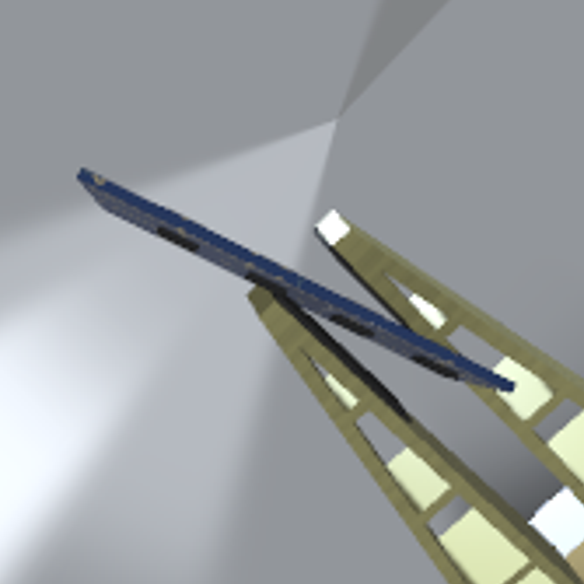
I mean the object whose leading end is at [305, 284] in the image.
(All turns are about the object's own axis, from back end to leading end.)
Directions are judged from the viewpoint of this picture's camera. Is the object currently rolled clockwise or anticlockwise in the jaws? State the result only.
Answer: anticlockwise
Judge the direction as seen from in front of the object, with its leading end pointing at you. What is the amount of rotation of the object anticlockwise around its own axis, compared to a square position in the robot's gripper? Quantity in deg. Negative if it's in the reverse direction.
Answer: 20
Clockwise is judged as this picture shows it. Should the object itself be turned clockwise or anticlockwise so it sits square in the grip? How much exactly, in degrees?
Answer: clockwise, 20 degrees
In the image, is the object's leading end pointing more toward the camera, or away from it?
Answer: toward
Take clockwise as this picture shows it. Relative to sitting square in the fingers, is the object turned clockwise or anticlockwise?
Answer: anticlockwise
